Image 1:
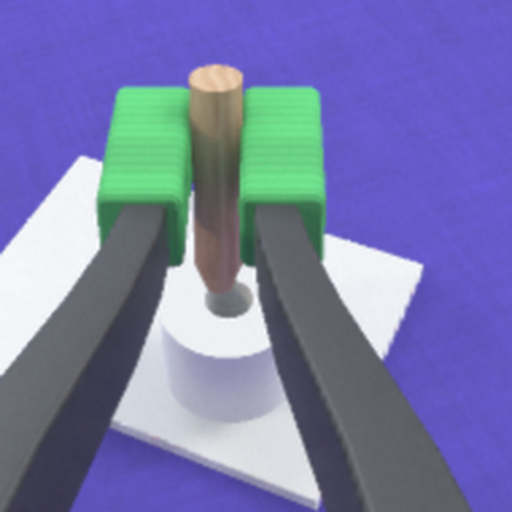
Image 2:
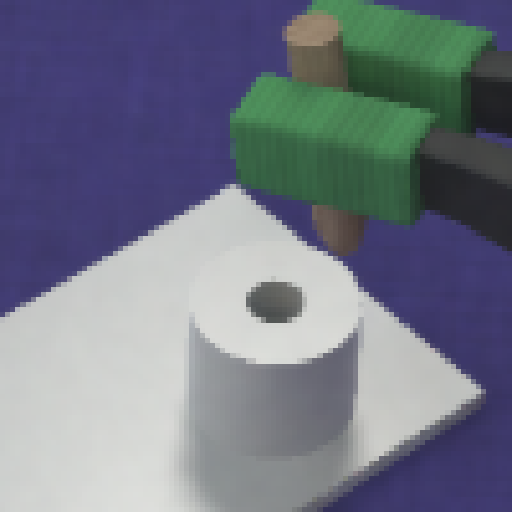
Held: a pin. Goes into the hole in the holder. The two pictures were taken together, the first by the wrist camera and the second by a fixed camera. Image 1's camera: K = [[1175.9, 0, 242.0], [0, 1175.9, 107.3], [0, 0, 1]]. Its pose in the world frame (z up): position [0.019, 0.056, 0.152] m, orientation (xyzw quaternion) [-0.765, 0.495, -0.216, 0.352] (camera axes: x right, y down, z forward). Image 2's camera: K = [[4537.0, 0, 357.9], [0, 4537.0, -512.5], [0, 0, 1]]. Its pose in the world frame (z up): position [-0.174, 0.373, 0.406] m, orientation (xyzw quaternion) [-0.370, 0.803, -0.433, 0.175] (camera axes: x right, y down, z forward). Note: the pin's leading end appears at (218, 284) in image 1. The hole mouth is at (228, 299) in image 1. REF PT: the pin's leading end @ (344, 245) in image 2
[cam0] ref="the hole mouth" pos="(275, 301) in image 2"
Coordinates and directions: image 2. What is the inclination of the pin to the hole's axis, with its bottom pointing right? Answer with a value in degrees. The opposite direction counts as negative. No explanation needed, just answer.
9

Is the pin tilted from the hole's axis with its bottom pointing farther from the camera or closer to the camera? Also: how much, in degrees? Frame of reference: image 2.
5° closer

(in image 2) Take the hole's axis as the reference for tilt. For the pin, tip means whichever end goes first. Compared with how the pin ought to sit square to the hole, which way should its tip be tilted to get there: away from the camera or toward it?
Away from the camera

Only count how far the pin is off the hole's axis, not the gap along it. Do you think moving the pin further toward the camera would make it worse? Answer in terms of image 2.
Yes

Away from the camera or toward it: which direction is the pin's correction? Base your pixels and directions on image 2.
Away from the camera.
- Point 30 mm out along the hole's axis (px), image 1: (223, 148)
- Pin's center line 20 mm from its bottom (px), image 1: (217, 158)
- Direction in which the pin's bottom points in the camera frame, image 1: [0.00, 0.86, 0.52]
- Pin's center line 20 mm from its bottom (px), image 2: (324, 109)
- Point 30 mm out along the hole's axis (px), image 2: (283, 114)
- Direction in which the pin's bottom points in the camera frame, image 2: [0.12, 0.87, 0.49]
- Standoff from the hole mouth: 13.7 mm
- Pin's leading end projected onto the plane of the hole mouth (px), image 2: (340, 329)
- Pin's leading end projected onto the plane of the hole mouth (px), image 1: (222, 348)
